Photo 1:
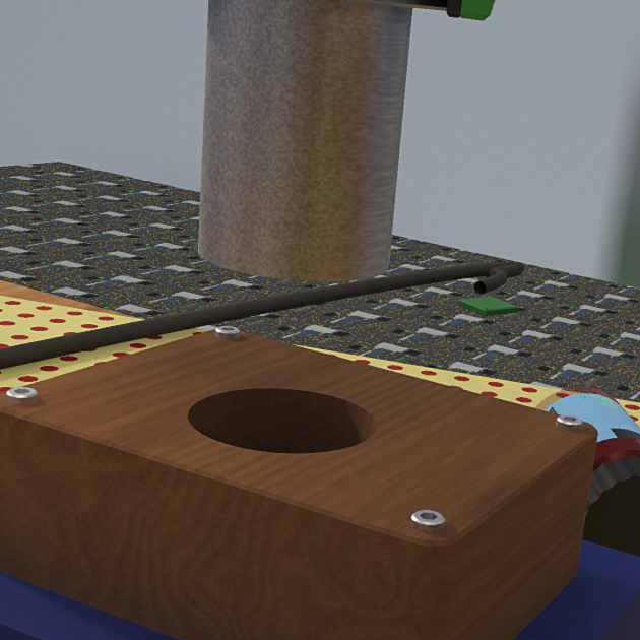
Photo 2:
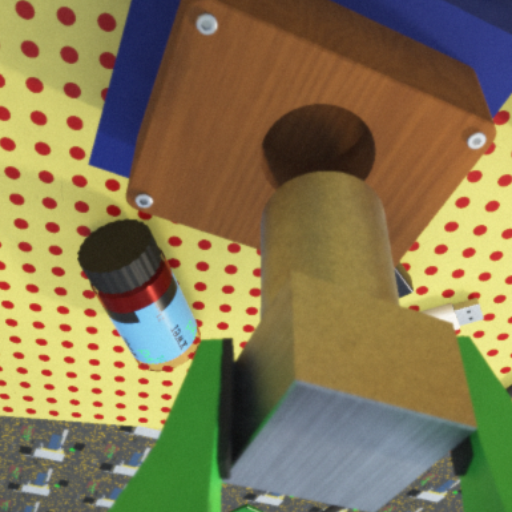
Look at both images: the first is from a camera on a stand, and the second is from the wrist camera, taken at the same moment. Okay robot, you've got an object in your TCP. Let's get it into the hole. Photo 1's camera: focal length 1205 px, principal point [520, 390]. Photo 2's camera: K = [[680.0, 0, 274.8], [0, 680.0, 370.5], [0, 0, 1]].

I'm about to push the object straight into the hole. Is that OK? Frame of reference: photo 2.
Yes. It's lined up and straight, so push it straight in.
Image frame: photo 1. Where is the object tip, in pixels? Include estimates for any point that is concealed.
[295, 257]
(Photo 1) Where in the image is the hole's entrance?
[283, 418]
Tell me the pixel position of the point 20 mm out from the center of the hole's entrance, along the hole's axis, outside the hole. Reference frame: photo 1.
[291, 309]
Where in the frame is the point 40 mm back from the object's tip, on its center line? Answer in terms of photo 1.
[311, 11]
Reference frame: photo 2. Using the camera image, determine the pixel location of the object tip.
[322, 223]
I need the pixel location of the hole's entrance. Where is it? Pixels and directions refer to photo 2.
[317, 157]
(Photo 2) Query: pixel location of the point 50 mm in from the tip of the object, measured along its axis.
[334, 377]
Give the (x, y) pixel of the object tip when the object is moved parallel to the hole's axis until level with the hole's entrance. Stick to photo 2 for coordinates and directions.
[317, 156]
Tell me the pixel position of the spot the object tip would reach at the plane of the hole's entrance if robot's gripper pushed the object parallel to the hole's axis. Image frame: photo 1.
[284, 419]
